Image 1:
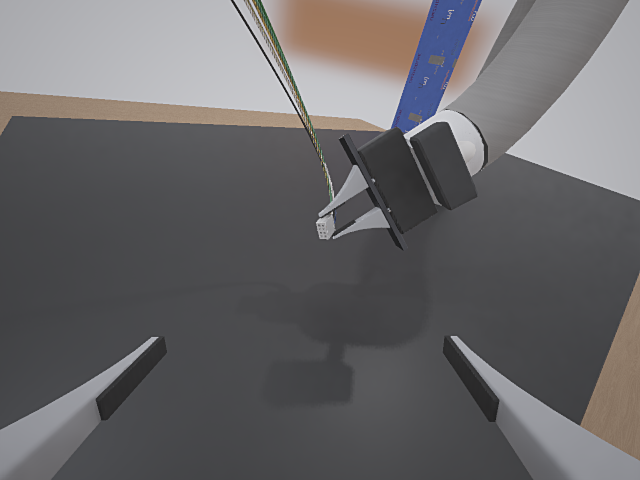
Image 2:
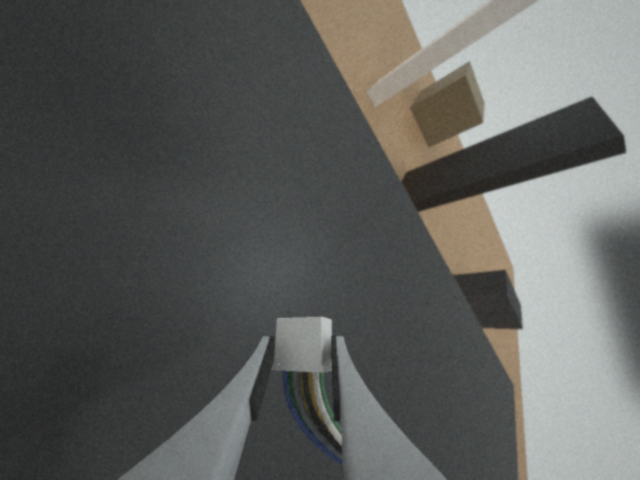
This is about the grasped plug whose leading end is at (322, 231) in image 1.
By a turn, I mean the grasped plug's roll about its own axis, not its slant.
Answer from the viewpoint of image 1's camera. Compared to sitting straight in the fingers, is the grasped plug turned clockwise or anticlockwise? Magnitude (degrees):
21° clockwise

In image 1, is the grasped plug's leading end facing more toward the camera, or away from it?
Toward

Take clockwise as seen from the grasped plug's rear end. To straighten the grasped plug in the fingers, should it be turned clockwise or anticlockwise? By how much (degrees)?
21° clockwise
